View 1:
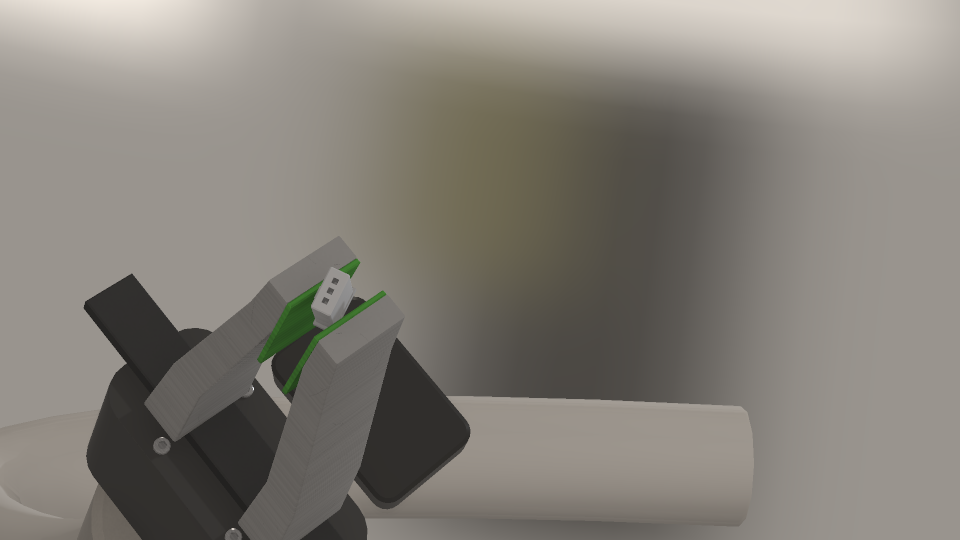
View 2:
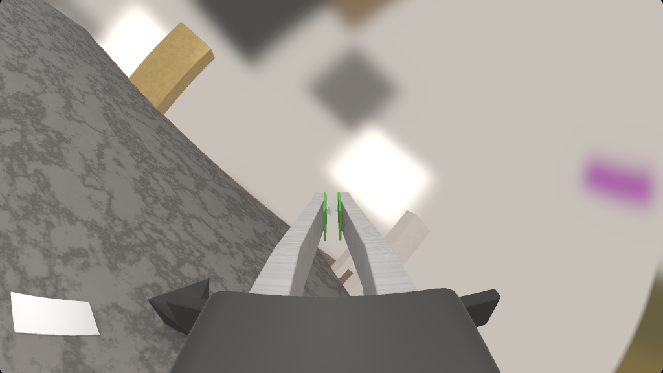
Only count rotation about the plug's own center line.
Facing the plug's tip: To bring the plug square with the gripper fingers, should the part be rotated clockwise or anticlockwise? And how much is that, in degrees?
Clockwise, 25.4°
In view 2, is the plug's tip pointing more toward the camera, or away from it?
Away
